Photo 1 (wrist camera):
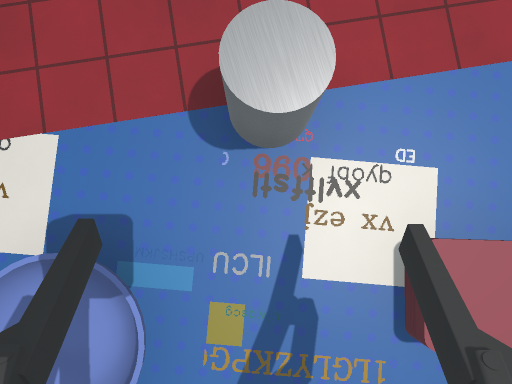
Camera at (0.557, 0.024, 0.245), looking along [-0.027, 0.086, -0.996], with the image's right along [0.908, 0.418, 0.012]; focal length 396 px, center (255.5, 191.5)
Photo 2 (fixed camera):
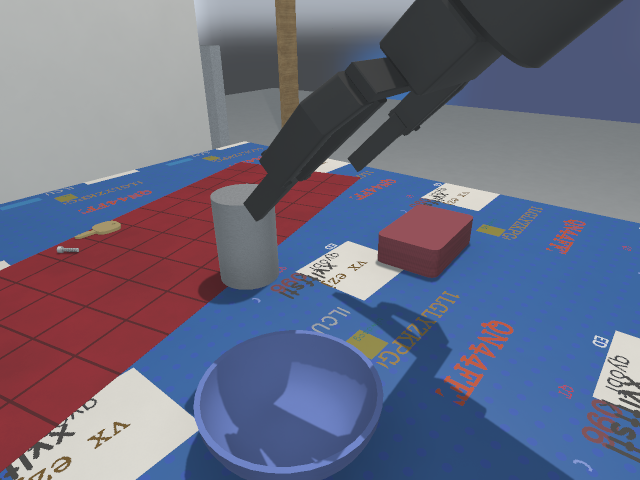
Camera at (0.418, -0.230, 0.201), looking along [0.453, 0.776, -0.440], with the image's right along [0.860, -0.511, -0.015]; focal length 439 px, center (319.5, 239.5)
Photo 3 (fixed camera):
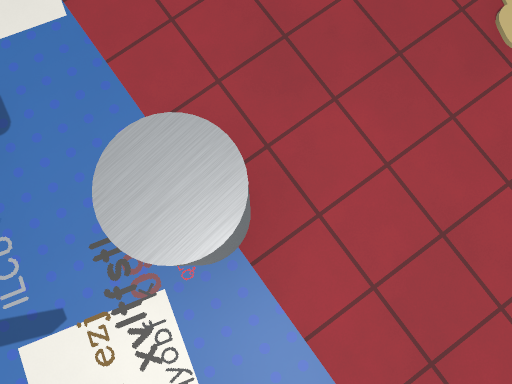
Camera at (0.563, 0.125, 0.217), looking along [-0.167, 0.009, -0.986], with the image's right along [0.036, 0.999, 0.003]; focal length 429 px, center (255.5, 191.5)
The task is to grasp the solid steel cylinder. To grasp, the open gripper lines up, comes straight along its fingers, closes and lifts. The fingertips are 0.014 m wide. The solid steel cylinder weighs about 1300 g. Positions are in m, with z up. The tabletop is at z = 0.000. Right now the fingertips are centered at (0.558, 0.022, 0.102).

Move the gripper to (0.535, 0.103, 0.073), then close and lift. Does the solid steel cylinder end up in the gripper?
Yes

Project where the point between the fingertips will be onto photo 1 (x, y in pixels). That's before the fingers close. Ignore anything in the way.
(278, 48)

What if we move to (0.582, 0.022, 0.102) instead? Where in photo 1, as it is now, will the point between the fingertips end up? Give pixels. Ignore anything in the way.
(312, 263)

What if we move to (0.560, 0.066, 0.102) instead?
(304, 128)

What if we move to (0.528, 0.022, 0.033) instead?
(199, 209)

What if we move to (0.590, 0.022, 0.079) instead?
(319, 265)

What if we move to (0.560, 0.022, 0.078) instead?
(255, 235)

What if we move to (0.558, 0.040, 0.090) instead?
(269, 193)
